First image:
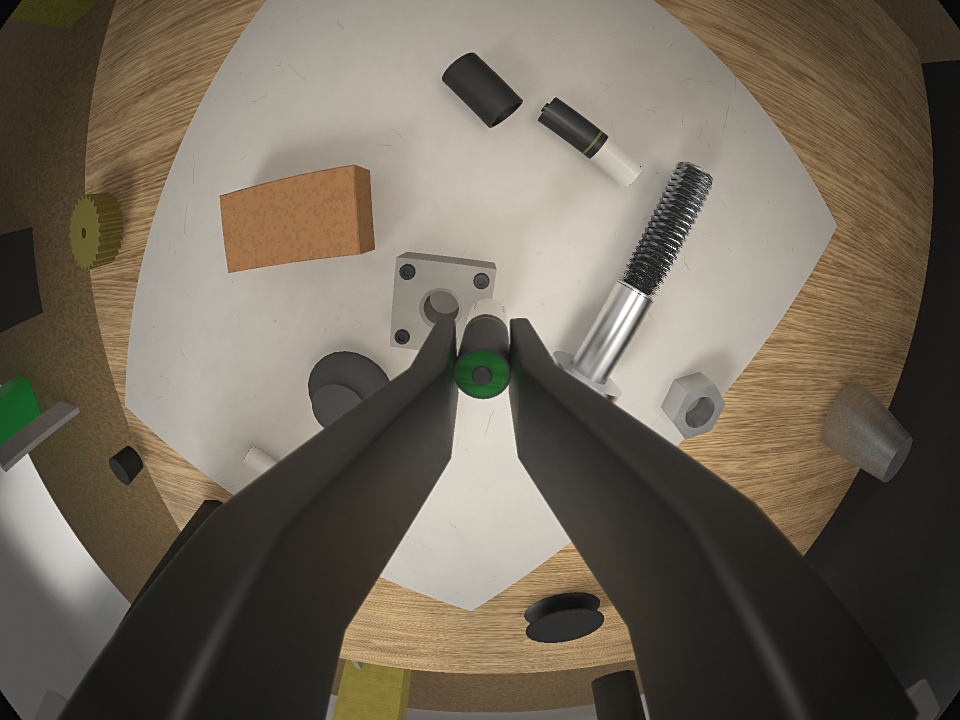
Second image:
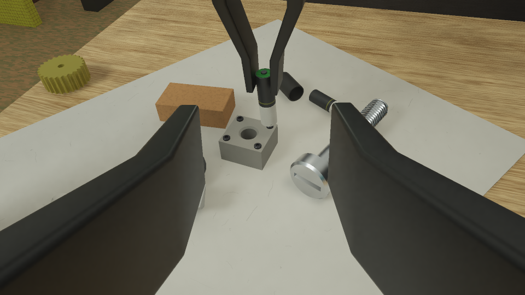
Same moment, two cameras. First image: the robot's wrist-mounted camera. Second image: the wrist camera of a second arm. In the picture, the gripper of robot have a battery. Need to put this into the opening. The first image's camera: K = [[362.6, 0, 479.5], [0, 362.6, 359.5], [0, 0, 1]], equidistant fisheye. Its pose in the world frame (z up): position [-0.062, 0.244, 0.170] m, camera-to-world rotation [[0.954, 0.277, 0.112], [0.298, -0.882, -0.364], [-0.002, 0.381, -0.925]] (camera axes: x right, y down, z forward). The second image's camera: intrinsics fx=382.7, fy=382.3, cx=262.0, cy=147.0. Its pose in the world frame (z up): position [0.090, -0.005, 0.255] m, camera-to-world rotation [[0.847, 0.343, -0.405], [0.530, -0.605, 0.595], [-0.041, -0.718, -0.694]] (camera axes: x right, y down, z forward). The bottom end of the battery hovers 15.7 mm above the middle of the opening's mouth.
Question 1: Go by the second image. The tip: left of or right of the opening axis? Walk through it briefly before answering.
Tip at (269, 121), opening at (248, 132)
Gap along the axis ≈ 15.7 mm
Pushed straight in, it lands at (269, 134)
Its miss has a component of 20.9 px right
Scale that way ≈ 1.1 px/mm
Offset = 20.9 / 1.1 = 19.0 mm
=> Right
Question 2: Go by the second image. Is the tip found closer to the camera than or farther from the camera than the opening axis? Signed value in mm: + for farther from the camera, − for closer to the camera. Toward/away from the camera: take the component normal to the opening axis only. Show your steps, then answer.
The second image: tip at (269, 121), opening at (248, 132)
The first image: tip at (488, 316), opening at (440, 309)
Let g be the gap along the axis, d the offset away from the second image's camera, and s the offset to the right in the second image
s ≈ 18.9 mm
In the second image it looks 8.1 mm out along the axis: 0.75 g + 0.66 d - 0.02 s = 8.1
In the first image it looks -4.4 mm out along the axis: 0.27 g - 0.72 d - 0.64 s = -4.4
Solving: g = 15.6 mm, d = -4.8 mm
=> -4.8
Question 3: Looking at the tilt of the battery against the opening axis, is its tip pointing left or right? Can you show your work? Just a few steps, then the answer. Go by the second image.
Tip at (269, 121)
50 mm back along its center line: (264, 73)
If it were straight, that would be at (267, 72)
The difference has a component of 3.3 px left
At about 1.28 px/mm, that's 3.3 / 1.28 = 2.6 mm
Its back end leans asin(2.6 / 50) = 3° that way, so its tip points right
=> Right
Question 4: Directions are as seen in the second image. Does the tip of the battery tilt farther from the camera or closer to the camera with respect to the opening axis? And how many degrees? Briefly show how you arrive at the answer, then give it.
If it were straight, the battery would be seen about 50° from end-on
It's seen about 50° from end-on
Its back end leans 50 - 50 = 0°
=> 0 deg
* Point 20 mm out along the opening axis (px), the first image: (435, 322)
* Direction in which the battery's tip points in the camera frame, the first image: [0.05, -0.40, 0.92]
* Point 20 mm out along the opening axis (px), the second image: (247, 115)
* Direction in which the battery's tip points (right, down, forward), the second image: [0.09, 0.71, 0.70]
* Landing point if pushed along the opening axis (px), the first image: (487, 306)
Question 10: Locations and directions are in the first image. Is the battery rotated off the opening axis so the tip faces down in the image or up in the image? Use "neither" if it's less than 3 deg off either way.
neither
